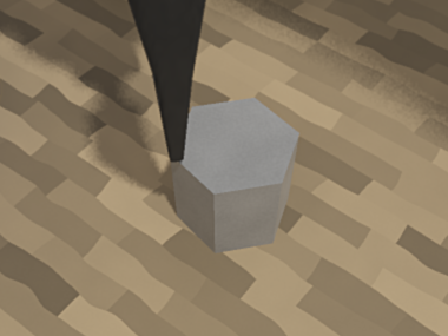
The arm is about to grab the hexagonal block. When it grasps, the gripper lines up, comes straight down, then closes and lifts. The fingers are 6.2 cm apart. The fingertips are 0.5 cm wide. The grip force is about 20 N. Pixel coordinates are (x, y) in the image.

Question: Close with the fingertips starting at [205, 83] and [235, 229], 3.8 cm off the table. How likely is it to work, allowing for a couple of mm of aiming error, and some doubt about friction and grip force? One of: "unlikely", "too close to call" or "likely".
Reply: unlikely
